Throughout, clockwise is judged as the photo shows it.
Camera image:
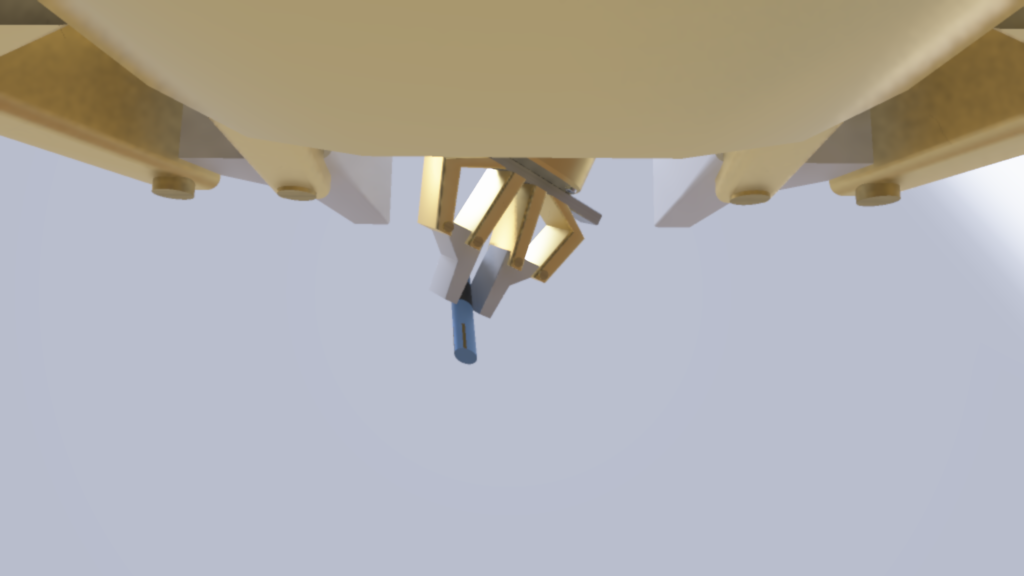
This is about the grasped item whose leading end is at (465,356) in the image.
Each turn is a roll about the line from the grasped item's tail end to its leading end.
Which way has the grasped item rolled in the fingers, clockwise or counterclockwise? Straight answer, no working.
Clockwise
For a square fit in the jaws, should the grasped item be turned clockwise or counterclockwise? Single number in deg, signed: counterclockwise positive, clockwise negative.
24
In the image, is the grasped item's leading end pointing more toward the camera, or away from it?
Toward
